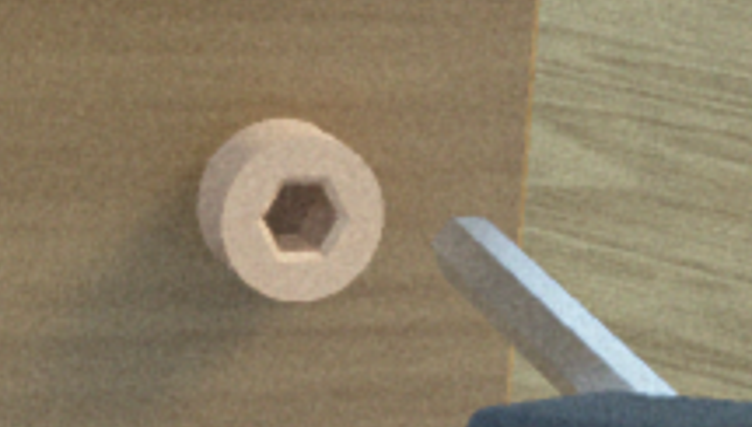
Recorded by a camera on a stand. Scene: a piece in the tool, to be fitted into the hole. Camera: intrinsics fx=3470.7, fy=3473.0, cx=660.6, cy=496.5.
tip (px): x=462, y=245
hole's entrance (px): x=303, y=219
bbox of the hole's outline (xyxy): [267, 185, 339, 253]
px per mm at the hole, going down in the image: 15.9
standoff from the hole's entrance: 11.9 mm
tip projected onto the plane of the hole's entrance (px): x=394, y=199

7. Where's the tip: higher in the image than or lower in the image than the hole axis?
higher

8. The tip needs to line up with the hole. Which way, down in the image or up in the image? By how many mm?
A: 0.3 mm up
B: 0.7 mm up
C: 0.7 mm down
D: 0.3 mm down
C

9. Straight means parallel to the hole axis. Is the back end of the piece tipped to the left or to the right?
left

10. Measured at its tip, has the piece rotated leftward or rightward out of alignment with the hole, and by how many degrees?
Rightward, 3°

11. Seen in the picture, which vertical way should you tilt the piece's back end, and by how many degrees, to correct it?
Up, 3°

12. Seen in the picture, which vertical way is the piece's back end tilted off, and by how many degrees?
Down, 3°
